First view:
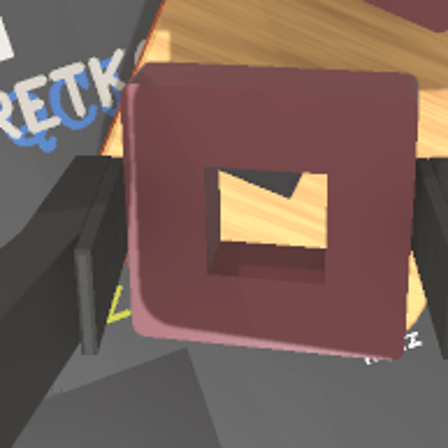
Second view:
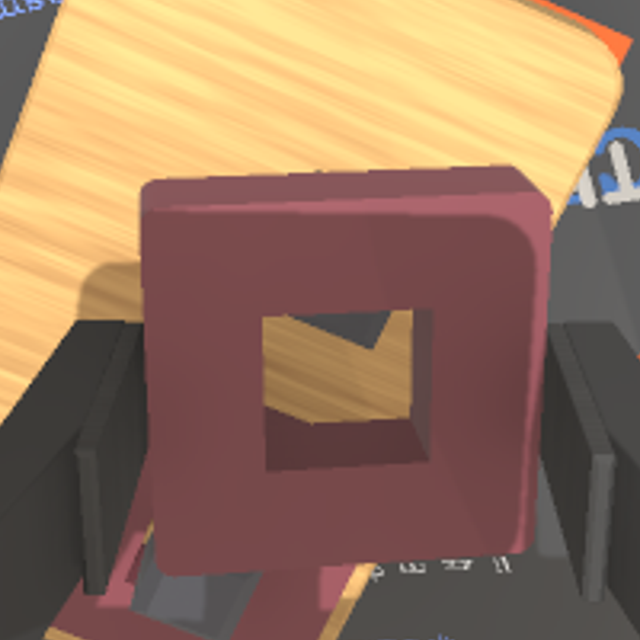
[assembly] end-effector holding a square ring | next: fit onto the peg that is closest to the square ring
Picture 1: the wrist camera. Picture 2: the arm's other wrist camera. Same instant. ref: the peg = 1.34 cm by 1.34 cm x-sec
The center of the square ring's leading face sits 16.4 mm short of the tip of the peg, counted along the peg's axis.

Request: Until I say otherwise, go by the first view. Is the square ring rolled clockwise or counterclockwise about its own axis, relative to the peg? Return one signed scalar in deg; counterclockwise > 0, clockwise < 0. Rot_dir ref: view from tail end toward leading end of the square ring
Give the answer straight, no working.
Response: +23.8
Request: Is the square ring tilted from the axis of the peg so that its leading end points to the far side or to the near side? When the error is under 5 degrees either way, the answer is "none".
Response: none
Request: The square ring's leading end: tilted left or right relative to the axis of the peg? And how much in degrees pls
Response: right, 8.4 degrees
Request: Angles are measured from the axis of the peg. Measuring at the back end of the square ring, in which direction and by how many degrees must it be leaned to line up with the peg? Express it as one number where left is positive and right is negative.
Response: -8.4°
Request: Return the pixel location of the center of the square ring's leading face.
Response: [275, 193]
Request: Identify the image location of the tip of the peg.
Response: [269, 153]
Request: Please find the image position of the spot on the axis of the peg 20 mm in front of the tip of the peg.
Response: [268, 209]
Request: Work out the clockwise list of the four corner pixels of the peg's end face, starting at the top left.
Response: [253, 116], [309, 139], [284, 190], [229, 167]
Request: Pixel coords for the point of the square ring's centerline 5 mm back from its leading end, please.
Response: [270, 209]
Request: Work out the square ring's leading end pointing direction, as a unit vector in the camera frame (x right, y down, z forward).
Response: [0.18, -0.35, 0.92]
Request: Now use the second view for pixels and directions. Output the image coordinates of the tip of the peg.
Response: [343, 286]
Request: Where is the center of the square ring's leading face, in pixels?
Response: [333, 350]
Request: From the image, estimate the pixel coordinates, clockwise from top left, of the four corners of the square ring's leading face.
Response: [137, 178], [524, 163], [508, 503], [155, 526]
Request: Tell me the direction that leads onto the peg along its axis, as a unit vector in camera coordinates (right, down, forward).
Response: [0.04, -0.34, 0.94]
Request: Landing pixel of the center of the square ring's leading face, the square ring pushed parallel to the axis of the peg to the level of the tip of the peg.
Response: [335, 292]
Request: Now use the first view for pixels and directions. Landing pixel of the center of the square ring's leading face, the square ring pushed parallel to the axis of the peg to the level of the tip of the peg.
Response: [275, 149]
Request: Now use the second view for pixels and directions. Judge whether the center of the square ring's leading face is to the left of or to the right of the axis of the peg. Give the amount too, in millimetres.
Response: left, 0.9 mm
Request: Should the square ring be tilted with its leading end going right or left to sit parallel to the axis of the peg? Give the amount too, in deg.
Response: right, 8.4 degrees
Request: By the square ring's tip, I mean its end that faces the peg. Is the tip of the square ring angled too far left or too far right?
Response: Too far left
